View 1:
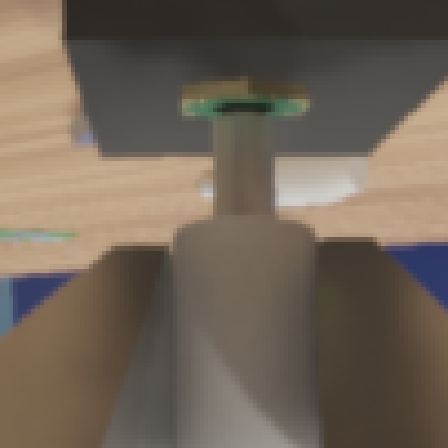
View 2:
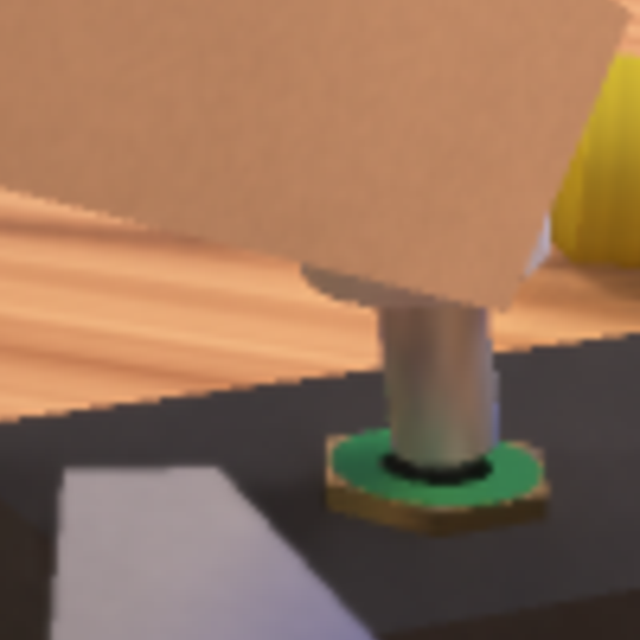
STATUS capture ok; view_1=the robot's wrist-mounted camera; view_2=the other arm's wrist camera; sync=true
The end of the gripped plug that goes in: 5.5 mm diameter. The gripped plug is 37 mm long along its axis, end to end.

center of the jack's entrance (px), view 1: (243,107)
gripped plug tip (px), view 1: (244,115)
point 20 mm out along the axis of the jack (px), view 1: (247,338)
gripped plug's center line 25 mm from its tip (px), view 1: (247,398)
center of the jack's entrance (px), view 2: (435,466)
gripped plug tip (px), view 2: (447,453)
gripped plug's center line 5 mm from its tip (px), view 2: (437,364)
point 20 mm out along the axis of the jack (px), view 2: (465,75)
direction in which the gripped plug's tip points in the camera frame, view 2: [0.11, 0.85, 0.51]
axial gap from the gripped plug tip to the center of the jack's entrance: 0.5 mm
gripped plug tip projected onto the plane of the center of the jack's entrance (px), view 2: (446,464)
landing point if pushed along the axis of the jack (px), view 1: (244,109)

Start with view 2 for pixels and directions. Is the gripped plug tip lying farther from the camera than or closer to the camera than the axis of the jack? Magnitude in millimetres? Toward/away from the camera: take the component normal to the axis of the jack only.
farther, 0.4 mm

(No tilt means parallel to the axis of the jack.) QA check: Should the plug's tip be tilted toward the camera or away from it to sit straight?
The tip should be tilted 7° toward the camera.

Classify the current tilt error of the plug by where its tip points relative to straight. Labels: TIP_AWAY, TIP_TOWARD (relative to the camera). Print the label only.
TIP_AWAY

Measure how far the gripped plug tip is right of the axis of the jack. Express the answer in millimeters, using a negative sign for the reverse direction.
0.5

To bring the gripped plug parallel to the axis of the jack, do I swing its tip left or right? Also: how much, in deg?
left, 9 degrees

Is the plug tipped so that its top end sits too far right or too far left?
left
